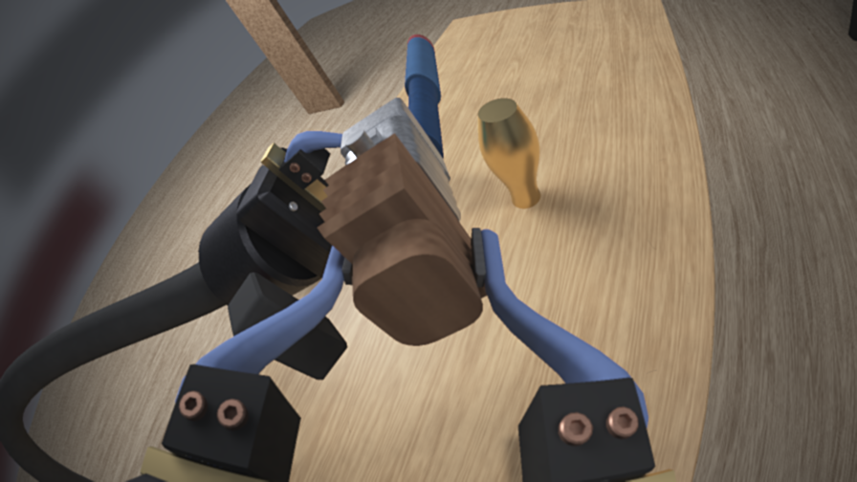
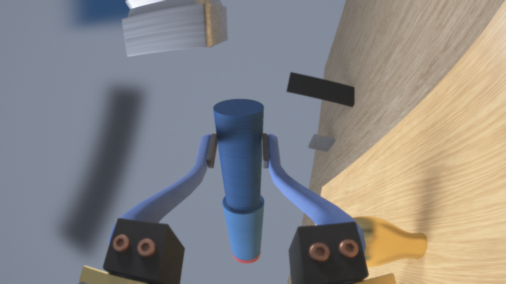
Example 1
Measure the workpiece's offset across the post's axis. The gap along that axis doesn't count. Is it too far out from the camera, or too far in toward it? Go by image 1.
Too far in toward the camera, 17 mm.
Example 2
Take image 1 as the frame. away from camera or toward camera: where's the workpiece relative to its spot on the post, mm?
toward camera, 17 mm
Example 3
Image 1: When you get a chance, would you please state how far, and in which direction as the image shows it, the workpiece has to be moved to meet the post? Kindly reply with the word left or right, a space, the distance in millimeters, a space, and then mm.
right 12 mm
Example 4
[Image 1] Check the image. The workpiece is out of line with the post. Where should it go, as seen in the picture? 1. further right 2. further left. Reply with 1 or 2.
1
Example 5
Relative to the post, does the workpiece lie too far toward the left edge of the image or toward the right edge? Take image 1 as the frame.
It lies too far toward the left edge.
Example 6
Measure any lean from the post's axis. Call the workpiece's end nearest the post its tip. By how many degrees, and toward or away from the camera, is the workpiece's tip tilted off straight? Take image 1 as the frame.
7 degrees, away from the camera.
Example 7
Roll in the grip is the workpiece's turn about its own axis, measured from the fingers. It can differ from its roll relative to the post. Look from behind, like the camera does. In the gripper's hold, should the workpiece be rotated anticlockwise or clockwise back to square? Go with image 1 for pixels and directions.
It should be rotated clockwise by 30 degrees.
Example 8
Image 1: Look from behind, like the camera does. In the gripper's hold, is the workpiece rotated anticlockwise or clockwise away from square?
It's rotated anticlockwise by 30 degrees.
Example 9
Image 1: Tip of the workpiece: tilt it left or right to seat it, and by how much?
Right by 6°
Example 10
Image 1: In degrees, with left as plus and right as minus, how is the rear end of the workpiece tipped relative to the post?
-6°
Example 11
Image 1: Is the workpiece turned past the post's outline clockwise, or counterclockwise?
clockwise
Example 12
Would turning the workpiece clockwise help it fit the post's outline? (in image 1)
No.
